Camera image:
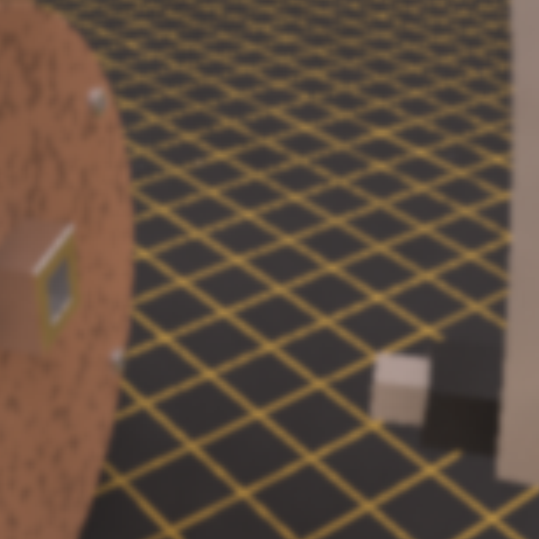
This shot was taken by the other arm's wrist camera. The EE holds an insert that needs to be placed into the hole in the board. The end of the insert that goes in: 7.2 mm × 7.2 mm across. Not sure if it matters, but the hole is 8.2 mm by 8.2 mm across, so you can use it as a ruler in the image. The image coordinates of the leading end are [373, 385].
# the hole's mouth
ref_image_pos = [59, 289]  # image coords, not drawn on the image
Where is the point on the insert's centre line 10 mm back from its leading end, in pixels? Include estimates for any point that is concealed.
[438, 393]
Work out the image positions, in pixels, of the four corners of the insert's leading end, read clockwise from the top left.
[377, 352], [374, 381], [369, 418], [372, 389]
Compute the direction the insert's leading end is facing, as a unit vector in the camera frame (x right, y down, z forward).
[-0.95, -0.12, 0.27]
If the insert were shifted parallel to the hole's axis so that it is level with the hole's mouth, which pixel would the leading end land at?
[63, 331]
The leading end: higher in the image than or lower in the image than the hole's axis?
Lower
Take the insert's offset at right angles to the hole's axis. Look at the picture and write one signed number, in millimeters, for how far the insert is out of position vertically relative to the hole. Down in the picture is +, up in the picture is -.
+7 mm
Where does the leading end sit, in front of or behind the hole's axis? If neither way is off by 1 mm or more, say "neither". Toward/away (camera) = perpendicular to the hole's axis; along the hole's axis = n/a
Behind
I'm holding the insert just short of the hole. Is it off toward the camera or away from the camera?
It's off away from the camera.
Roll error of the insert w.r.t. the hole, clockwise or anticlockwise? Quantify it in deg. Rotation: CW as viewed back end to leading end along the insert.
Can't tell exactly from this view: somewhere between 18° clockwise and 17° anticlockwise. I'd look again from closer, or from another side.
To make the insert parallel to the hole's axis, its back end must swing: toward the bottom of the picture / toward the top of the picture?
Down
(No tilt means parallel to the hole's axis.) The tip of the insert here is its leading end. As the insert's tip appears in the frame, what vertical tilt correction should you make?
Tip tilted up
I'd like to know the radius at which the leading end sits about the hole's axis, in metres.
0.008
